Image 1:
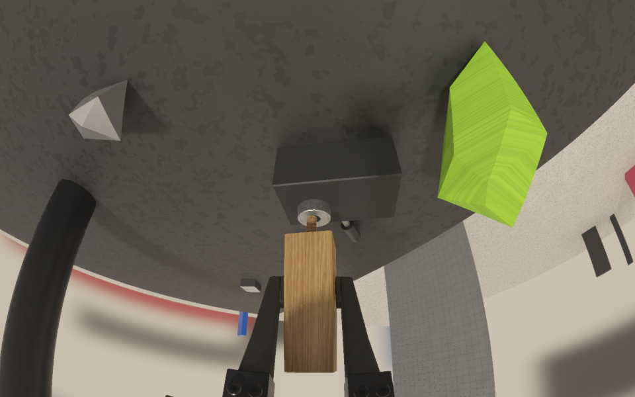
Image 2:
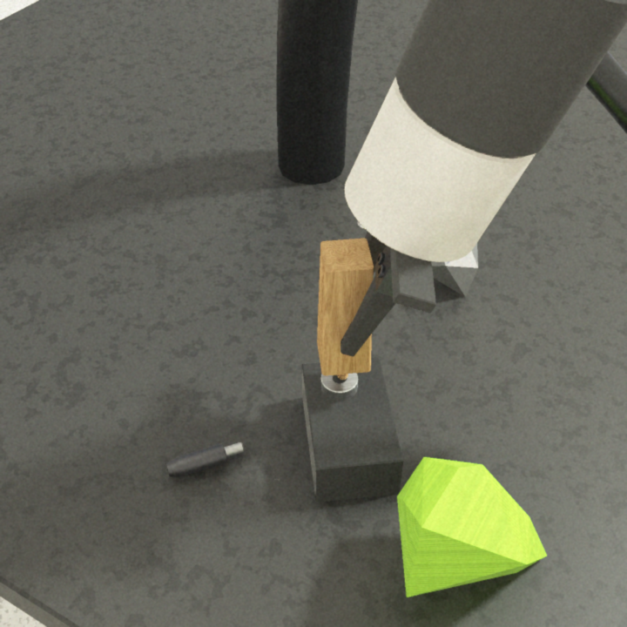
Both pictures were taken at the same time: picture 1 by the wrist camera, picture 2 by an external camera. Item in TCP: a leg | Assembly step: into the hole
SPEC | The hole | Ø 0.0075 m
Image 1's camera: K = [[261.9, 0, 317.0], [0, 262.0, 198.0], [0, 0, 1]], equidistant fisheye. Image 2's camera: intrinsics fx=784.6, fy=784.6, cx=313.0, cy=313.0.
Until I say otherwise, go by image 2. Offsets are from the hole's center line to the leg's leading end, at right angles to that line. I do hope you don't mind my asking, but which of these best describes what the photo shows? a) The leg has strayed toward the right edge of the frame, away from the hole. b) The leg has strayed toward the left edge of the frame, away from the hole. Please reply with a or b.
a

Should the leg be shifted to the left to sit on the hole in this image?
Yes

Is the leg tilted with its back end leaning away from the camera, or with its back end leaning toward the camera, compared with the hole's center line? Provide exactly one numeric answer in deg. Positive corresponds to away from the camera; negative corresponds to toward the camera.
-1

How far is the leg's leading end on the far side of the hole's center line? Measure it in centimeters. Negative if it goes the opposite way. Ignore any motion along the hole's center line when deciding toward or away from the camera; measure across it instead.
+0.15

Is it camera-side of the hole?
No.
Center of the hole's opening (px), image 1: (314, 219)
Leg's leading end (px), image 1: (311, 218)
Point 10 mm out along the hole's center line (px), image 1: (314, 234)
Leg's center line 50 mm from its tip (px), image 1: (311, 301)
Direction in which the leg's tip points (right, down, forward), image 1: [-0.01, -0.81, 0.58]
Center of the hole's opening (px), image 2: (339, 377)
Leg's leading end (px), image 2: (342, 375)
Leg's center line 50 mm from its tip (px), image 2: (344, 310)
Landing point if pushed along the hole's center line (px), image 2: (342, 375)
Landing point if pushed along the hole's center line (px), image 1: (311, 217)

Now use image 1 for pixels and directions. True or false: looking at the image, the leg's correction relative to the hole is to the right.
True
